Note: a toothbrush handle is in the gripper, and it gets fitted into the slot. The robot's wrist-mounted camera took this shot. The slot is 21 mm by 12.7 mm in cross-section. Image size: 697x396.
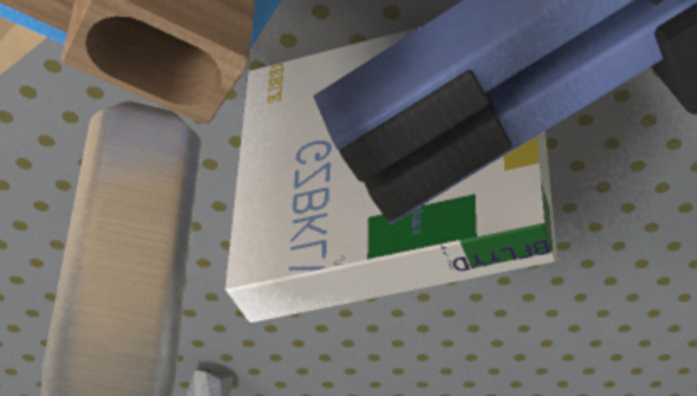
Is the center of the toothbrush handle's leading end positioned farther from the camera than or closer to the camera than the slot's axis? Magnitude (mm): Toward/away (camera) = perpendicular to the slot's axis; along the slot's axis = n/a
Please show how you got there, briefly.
Leading end at (149, 117), slot at (154, 62)
Gap along the axis ≈ 11.6 mm
Pushed straight in, it lands at (158, 63)
Its miss has a component of 0.4 px farther from the camera
Scale that way ≈ 4.96 px/mm
Offset = 0.4 / 4.96 = 0.1 mm
Answer: 0.1 mm farther
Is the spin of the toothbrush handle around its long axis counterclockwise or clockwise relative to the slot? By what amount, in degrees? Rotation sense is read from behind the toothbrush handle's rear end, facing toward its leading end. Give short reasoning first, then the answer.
Across its leading end, its midline runs from (115, 109) to (181, 125)
Matched to the slot, that would run from (117, 104) to (179, 130)
So it's rolled about 14° counterclockwise
Answer: 14° counterclockwise
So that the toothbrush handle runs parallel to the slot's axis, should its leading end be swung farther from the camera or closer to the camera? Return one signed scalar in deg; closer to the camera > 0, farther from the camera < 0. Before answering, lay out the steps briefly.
If it were straight, the toothbrush handle would be seen about 45° from end-on
It's seen about 43° from end-on
Its rear end leans 45 - 43 = 2° closer to the camera, so its leading end points farther from the camera
Answer: 2
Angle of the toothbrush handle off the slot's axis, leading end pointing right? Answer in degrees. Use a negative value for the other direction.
-1
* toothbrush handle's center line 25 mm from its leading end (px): (129, 243)
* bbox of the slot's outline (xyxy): [85, 16, 221, 105]
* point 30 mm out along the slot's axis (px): (129, 209)
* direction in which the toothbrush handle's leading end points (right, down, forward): [-0.04, -0.83, 0.55]
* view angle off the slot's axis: 42°
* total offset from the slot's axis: 0.5 mm
